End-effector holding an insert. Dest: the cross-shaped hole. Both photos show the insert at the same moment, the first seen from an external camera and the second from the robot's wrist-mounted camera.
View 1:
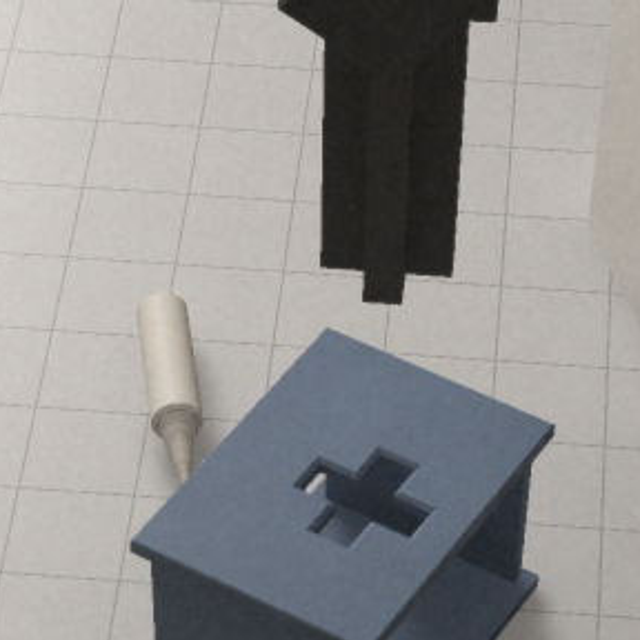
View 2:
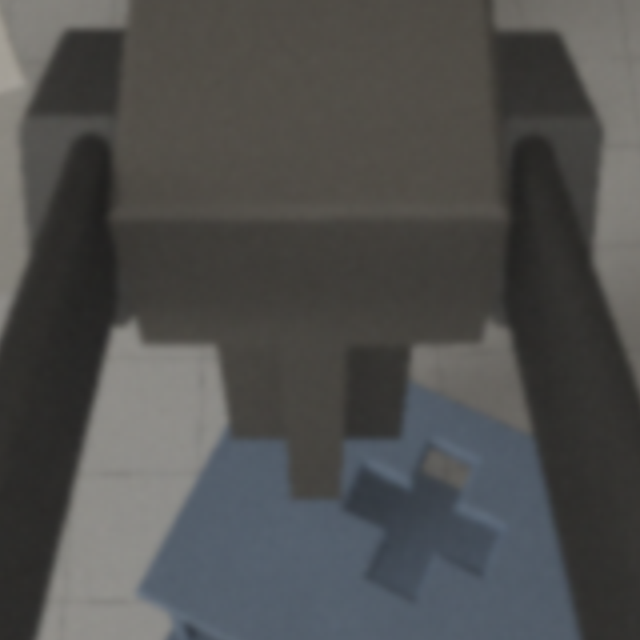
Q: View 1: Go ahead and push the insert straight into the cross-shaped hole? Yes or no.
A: No. Turn the insert 26.2° clockwise, as seen from its top. Shift the insert 2.8 mm left and 18.7 mm closer to the camera. Then guide it straight in.
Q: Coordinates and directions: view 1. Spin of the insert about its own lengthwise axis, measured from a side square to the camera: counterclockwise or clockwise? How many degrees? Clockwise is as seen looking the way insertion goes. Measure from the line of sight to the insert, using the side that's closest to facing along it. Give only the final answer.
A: Clockwise, 3.2°
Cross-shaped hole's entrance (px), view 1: (364, 497)
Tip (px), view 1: (387, 262)
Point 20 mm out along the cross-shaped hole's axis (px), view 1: (367, 425)
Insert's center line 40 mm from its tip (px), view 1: (394, 92)
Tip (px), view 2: (316, 416)
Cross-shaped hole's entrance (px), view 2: (424, 516)
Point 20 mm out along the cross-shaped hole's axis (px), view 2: (430, 480)
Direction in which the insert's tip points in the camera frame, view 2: [-0.01, 0.55, 0.83]
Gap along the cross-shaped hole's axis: 45.6 mm
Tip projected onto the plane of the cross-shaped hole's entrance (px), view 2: (317, 508)
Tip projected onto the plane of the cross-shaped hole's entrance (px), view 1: (380, 433)
